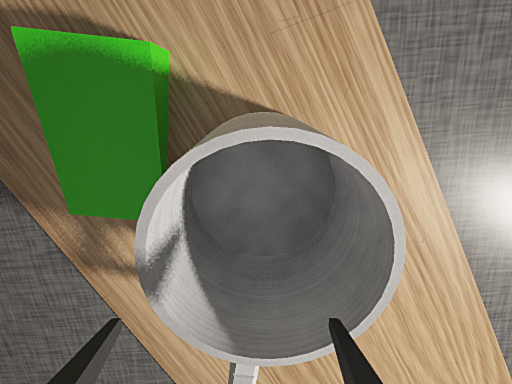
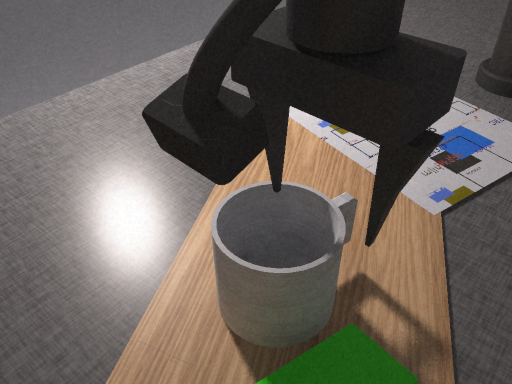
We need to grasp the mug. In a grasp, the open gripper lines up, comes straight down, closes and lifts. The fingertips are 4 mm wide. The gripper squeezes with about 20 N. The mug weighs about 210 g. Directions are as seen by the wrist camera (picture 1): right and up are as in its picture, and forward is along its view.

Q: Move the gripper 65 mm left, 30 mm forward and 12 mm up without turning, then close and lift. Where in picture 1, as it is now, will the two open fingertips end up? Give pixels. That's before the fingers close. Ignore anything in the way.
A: [7, 266] and [168, 266]

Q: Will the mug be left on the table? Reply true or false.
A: true

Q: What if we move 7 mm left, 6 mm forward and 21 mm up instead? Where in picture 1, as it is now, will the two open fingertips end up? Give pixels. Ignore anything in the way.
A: [109, 258] and [305, 258]

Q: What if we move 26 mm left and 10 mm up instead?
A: [46, 294] and [253, 294]

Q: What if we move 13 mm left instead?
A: [85, 321] and [292, 321]
